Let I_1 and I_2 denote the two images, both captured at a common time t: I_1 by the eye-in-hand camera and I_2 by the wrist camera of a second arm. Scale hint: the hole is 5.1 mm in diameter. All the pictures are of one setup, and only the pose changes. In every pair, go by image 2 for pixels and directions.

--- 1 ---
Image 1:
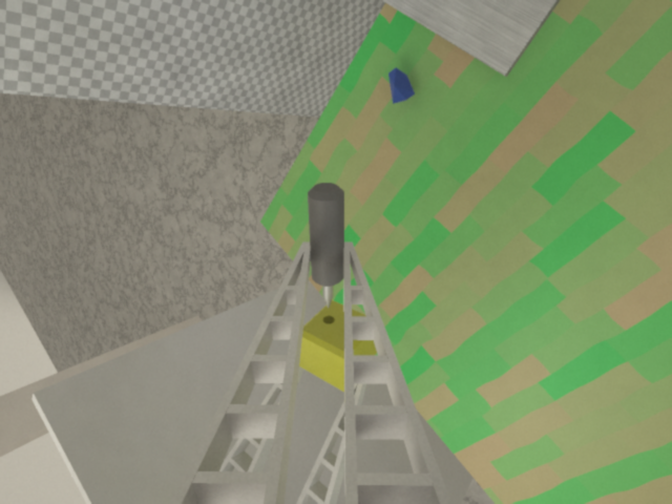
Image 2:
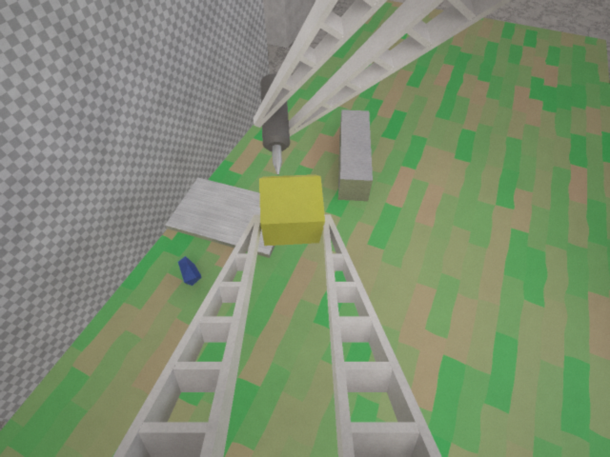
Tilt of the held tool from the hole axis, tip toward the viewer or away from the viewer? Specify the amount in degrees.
0°
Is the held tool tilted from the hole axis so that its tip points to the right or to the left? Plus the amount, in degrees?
0°
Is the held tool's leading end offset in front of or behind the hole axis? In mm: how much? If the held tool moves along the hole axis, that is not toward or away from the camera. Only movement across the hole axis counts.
0 mm

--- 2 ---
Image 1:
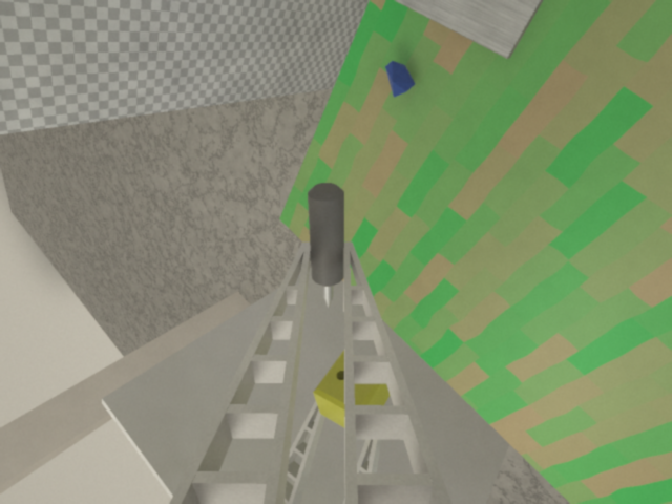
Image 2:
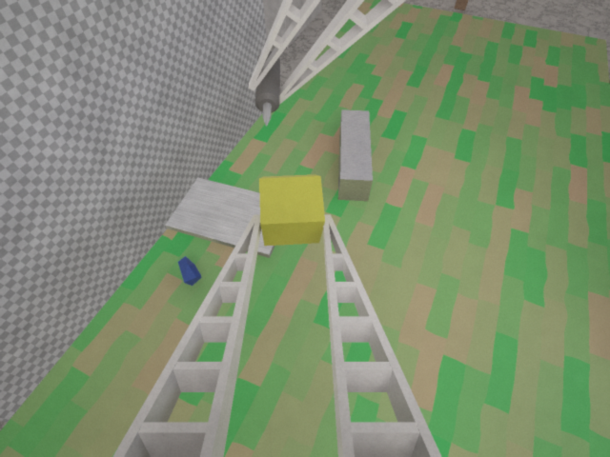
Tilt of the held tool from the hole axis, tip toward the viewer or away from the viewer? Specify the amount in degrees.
toward, 10°
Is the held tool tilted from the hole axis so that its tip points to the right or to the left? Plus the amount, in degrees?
left, 3°
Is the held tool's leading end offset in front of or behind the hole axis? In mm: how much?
behind, 6 mm
